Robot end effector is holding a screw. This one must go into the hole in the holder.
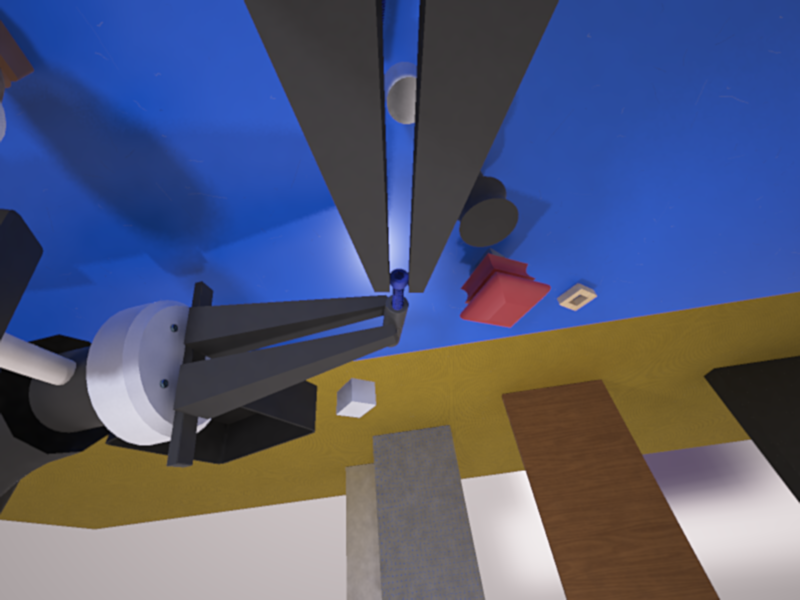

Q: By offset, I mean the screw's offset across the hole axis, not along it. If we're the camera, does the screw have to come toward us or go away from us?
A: away from us

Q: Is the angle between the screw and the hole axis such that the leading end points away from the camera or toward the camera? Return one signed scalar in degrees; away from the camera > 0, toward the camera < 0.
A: 3

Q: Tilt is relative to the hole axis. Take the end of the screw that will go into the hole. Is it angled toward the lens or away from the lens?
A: Away from the lens
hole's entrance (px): [397, 303]
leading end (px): [397, 305]
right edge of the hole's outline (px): [403, 304]
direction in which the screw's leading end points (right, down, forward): [-0.01, 0.49, 0.87]
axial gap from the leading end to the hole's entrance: 0.6 mm
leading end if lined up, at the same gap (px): [397, 302]
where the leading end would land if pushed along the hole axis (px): [397, 306]
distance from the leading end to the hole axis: 1.9 mm
